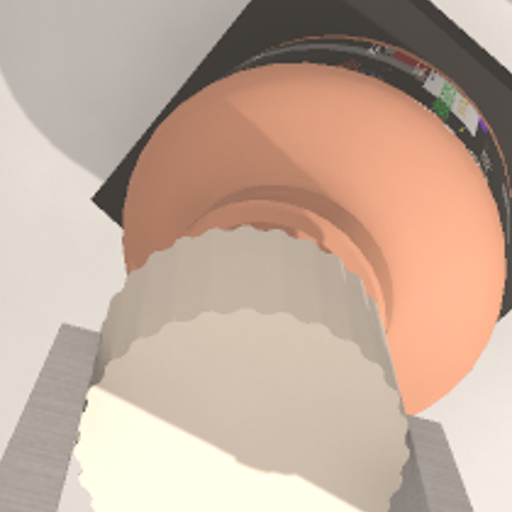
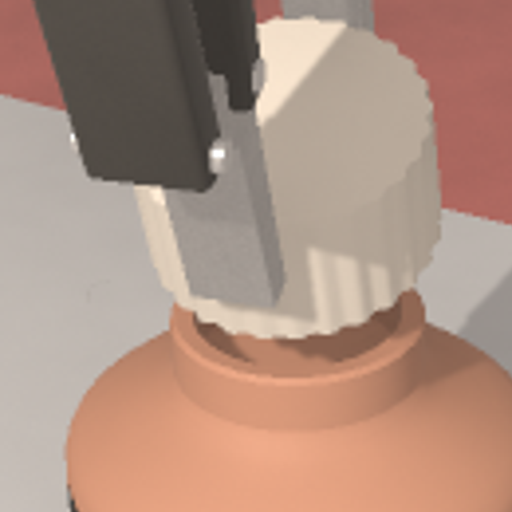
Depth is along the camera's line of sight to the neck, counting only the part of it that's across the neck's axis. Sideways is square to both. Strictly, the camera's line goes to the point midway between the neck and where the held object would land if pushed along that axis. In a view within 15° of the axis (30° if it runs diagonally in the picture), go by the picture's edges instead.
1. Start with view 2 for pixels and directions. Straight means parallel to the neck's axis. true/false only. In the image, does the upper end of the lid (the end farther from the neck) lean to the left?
true
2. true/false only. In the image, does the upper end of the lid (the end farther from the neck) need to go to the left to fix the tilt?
false
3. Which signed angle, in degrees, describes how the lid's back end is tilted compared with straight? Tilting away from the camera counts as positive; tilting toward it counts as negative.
-17°
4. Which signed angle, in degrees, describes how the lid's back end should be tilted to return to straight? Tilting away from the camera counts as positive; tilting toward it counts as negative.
+17°
